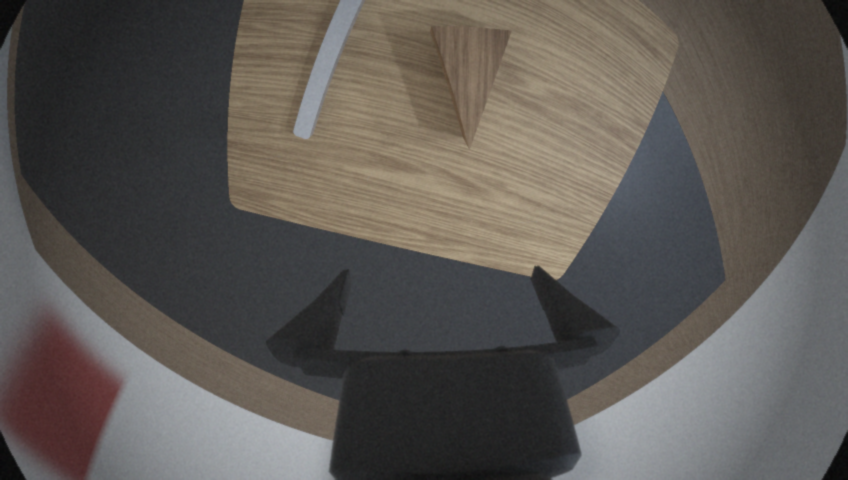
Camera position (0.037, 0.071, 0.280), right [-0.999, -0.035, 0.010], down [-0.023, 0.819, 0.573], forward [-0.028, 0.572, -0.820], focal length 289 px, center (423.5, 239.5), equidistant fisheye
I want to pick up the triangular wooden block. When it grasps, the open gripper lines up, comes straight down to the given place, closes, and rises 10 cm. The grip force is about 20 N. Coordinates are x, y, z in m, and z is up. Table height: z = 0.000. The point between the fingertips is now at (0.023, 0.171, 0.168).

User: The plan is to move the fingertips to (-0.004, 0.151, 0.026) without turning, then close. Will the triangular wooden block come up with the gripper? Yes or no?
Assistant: No

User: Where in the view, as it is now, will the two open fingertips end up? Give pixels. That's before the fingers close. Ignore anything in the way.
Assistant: (410, 153) and (515, 155)

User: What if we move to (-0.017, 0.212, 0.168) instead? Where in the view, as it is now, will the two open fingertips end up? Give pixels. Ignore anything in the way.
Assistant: (422, 326) and (567, 317)

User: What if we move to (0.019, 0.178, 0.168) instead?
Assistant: (358, 285) and (534, 281)
